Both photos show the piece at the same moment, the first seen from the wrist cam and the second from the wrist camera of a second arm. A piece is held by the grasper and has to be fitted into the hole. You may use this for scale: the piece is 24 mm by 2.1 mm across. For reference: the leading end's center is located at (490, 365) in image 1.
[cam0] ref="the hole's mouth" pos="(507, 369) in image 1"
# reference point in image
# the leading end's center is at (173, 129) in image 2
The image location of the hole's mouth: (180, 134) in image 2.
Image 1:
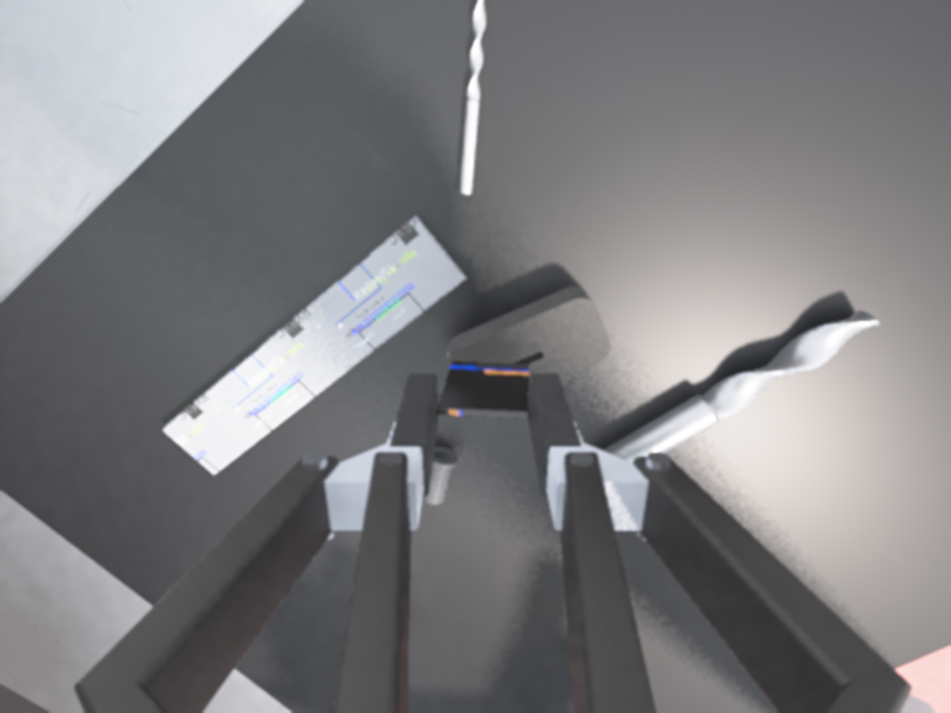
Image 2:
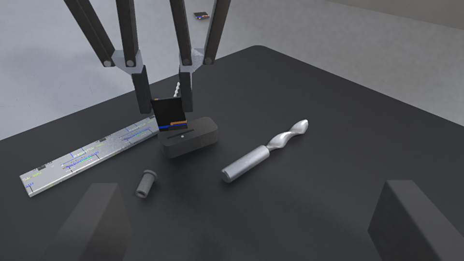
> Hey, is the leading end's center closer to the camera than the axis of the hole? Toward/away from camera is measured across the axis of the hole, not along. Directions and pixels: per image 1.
Yes
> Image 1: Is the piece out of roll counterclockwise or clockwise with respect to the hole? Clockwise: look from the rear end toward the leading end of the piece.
Clockwise
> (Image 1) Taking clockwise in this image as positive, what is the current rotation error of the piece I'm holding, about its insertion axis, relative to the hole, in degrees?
+24.8°
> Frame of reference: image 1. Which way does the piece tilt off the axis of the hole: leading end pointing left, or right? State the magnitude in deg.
5.1° right
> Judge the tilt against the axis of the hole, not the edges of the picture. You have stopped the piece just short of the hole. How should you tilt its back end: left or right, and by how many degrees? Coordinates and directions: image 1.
Right, 5.1°
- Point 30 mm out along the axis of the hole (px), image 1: (512, 413)
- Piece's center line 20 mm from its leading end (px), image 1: (485, 393)
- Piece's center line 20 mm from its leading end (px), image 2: (168, 110)
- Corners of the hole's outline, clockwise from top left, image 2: (166, 137), (193, 128), (194, 130), (167, 139)
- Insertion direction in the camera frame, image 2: [-0.01, 0.77, 0.63]
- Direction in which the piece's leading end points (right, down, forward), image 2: [0.08, 0.76, 0.64]
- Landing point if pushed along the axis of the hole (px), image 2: (174, 132)
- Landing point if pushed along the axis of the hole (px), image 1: (490, 361)
